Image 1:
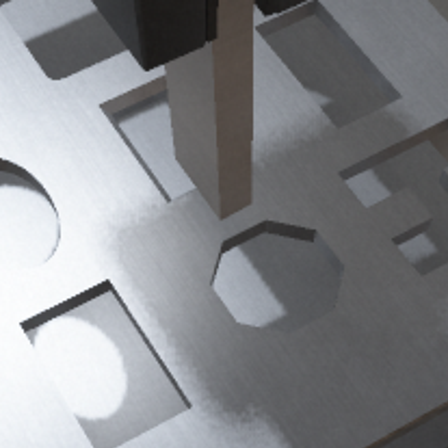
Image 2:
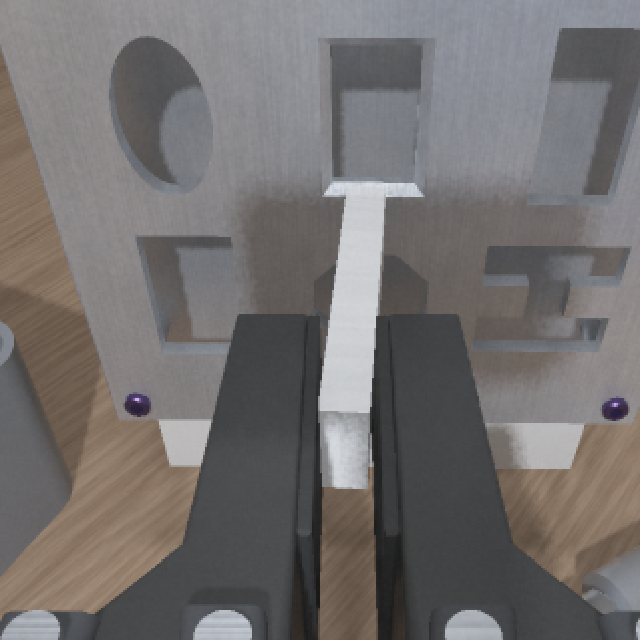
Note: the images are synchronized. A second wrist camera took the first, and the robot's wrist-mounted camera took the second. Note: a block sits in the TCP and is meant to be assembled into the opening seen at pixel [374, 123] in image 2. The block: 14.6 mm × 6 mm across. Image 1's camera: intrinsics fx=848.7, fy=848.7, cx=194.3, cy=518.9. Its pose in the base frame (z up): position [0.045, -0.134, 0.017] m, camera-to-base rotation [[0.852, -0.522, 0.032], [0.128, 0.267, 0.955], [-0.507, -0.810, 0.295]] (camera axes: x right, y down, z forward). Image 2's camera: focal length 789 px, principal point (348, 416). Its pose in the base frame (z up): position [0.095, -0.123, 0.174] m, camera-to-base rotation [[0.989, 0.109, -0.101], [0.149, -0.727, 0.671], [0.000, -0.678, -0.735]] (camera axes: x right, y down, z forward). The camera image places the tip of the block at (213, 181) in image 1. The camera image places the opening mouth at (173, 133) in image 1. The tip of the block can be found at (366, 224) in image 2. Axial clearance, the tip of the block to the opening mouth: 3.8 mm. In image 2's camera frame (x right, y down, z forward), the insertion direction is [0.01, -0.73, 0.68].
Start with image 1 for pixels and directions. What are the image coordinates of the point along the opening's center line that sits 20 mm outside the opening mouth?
(168, 32)
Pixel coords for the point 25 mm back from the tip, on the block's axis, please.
(206, 55)
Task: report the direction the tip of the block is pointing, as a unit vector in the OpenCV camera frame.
[0.06, 0.30, 0.95]
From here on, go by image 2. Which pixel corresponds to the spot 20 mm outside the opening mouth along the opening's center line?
(376, 196)
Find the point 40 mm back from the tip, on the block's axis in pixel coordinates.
(348, 405)
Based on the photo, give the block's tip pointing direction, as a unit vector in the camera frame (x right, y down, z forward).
[0.07, -0.74, 0.67]
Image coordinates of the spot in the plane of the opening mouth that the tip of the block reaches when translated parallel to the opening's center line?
(366, 211)
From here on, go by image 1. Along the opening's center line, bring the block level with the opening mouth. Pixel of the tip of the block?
(212, 197)
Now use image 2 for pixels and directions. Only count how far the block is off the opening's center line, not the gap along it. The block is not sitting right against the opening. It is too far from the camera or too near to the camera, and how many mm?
Too far from the camera, by 15.2 mm.
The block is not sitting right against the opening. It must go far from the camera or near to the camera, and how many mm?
Near to the camera, by 15.2 mm.
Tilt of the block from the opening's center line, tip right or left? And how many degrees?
right, 3°
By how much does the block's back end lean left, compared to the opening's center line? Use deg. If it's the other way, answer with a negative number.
3
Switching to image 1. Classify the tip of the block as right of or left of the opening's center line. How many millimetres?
right, 6.6 mm
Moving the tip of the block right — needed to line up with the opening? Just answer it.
no
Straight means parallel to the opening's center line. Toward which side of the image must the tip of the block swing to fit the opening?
Left
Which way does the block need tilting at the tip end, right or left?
Left
